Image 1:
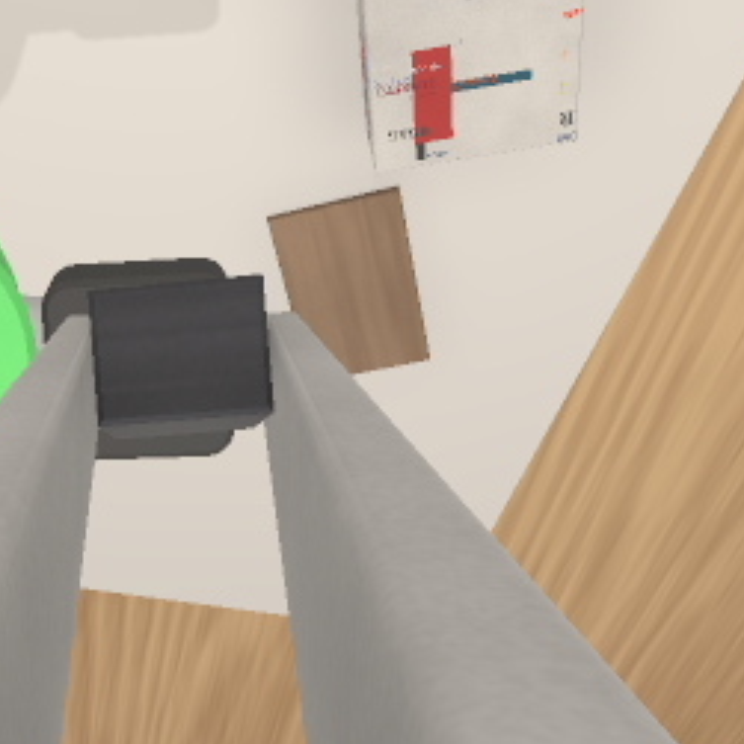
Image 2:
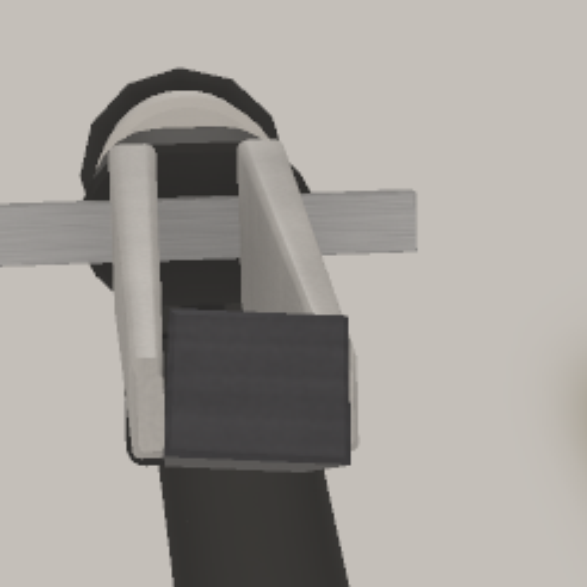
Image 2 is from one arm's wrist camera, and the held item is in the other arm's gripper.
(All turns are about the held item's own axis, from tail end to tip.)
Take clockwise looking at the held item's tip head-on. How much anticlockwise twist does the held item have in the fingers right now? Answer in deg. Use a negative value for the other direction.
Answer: -4.4
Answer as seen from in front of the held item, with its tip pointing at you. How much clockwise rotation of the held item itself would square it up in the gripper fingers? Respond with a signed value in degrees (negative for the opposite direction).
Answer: -4.4
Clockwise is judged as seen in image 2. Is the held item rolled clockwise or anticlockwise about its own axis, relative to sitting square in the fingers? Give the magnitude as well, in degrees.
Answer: 4.4 degrees clockwise
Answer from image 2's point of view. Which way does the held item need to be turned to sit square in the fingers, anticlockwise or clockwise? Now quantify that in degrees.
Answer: 4.4 degrees anticlockwise
